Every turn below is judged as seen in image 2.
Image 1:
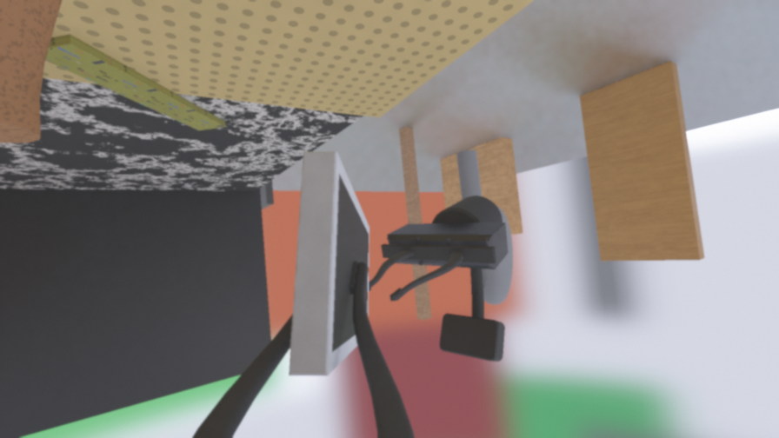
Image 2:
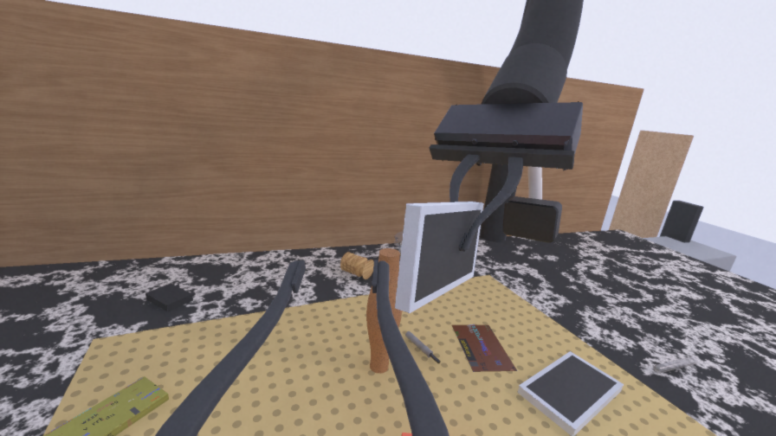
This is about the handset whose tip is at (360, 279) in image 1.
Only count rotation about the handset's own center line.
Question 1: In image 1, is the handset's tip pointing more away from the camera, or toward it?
Away
